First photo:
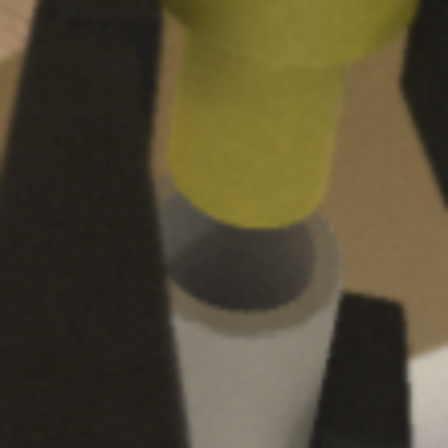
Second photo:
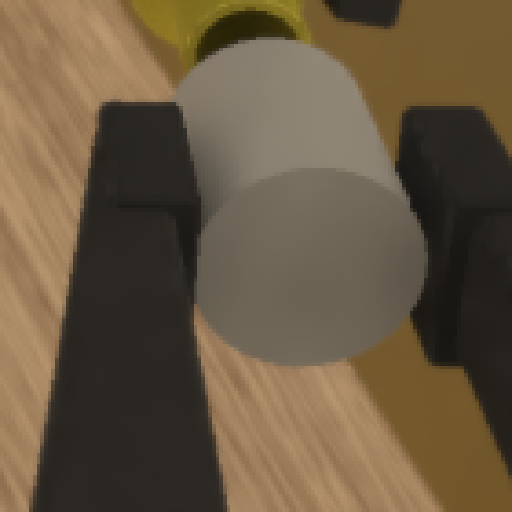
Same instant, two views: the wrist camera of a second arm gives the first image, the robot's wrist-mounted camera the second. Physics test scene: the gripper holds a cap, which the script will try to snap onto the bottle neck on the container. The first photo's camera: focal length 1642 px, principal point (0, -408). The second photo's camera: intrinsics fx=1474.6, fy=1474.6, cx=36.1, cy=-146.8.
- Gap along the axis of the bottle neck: 10.2 mm
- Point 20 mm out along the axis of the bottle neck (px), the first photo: (218, 341)
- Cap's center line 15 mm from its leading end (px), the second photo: (293, 221)
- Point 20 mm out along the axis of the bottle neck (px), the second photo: (284, 169)
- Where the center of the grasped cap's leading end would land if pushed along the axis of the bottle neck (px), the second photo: (247, 73)
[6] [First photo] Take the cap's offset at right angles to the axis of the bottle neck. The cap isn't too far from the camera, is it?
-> Yes, it is.
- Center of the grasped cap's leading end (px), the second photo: (264, 126)
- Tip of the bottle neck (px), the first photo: (246, 169)
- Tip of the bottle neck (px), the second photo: (248, 57)
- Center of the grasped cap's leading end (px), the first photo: (233, 244)
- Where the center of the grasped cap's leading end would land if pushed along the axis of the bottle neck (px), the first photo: (248, 154)
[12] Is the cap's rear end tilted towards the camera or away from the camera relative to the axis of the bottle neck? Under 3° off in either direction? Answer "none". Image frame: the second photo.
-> none
